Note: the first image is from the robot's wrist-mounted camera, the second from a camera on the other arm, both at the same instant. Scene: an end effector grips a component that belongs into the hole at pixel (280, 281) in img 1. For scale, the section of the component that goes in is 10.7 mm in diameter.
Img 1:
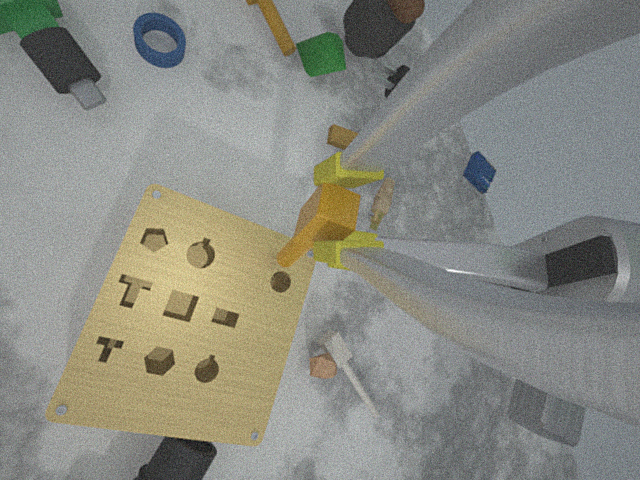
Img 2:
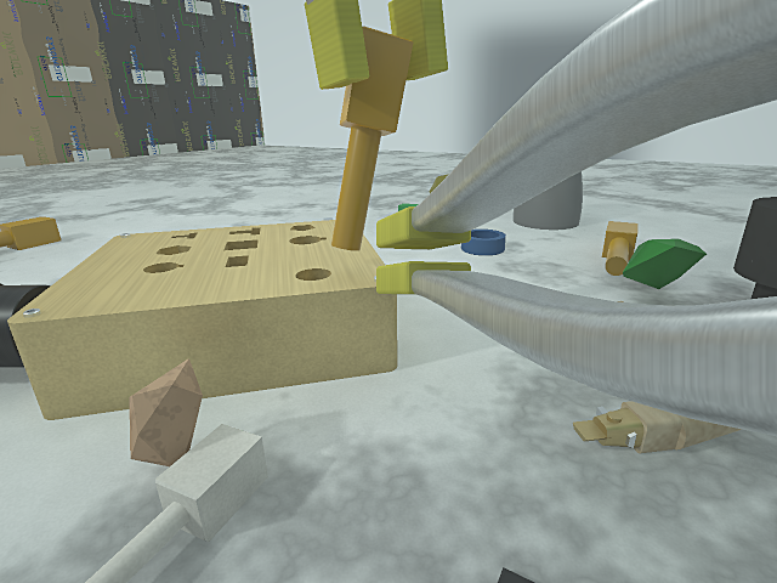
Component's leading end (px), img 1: (285, 258)
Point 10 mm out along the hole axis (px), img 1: (286, 282)
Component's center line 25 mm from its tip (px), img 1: (300, 243)
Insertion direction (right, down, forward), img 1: [-0.44, 0.09, 0.89]
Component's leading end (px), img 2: (345, 247)
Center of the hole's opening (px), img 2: (313, 274)
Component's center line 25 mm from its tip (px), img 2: (358, 178)
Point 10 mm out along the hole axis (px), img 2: (311, 247)
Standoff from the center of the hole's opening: 7.6 mm
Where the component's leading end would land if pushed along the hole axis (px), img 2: (346, 267)
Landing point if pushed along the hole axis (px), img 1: (281, 259)
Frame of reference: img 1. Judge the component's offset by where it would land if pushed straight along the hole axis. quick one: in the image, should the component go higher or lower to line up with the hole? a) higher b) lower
b
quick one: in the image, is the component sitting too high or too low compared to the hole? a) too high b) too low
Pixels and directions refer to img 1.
a
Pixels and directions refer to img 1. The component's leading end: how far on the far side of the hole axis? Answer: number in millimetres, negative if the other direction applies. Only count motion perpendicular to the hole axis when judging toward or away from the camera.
0.3
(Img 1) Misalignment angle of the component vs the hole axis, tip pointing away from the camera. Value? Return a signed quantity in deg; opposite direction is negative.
1
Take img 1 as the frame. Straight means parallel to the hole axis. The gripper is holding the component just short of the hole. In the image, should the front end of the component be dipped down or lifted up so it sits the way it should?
up
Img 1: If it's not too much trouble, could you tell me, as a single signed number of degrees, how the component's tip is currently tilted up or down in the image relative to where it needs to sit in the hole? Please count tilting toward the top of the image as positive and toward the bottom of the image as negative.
-15°
